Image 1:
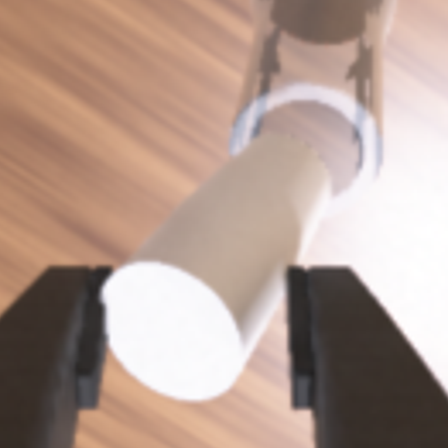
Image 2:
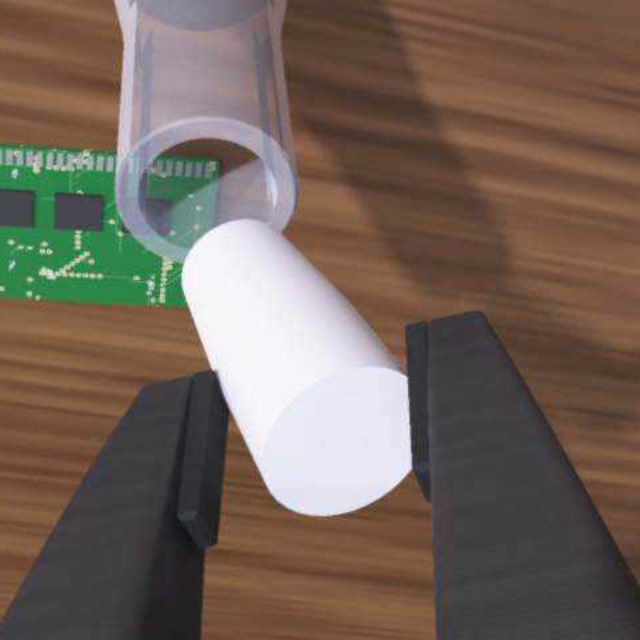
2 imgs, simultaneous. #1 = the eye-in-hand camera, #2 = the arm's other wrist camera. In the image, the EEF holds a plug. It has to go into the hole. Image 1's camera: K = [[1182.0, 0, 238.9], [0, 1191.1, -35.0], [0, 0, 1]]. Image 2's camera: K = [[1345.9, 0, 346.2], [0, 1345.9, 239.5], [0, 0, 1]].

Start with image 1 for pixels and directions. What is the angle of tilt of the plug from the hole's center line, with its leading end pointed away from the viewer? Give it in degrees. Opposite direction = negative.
-3
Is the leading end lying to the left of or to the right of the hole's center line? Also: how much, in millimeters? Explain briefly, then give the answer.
Leading end at (283, 178), hole at (305, 152)
Gap along the axis ≈ 11.3 mm
Pushed straight in, it lands at (289, 133)
Its miss has a component of 18.0 px to the left
Scale that way ≈ 7.58 px/mm
Offset = 18.0 / 7.58 = 2.4 mm
So: left, 2.4 mm
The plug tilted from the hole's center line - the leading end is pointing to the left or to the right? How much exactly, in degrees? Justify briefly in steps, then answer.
Leading end at (283, 178)
30 mm back along its center line: (174, 325)
If it were straight, that would be at (261, 335)
The difference has a component of 89.1 px to the left
At about 9.95 px/mm, that's 89.1 / 9.95 = 9.0 mm
Its back end leans asin(9.0 / 30) = 17° that way, so its leading end points to the right
So: right, 17°
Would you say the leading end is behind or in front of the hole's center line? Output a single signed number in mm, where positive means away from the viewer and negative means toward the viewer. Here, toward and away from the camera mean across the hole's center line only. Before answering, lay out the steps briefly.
Image 1: leading end at (283, 178), hole at (305, 152)
Image 2: leading end at (237, 270), hole at (207, 196)
Let g be the gap along the axis, d the offset away from image 1's camera, and s the offset to the right in image 1
s ≈ -2.4 mm
In image 1 it looks 3.4 mm out along the axis: 0.49 g + 0.87 d + 0.01 s = 3.4
In image 2 it looks 8.0 mm out along the axis: 0.58 g - 0.79 d + 0.2 s = 8.0
Solving: g = 11.3 mm, d = -2.4 mm
So: -2.4
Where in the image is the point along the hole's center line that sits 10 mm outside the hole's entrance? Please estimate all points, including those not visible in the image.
(301, 192)
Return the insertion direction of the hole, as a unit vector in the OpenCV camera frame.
[0.11, -0.35, 0.93]
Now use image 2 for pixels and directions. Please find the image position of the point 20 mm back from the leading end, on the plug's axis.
(303, 373)
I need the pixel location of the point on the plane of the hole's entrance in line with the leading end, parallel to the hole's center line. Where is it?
(233, 208)
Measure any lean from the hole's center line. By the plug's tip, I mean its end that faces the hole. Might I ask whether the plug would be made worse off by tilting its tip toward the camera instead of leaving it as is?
No
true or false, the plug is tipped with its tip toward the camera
false
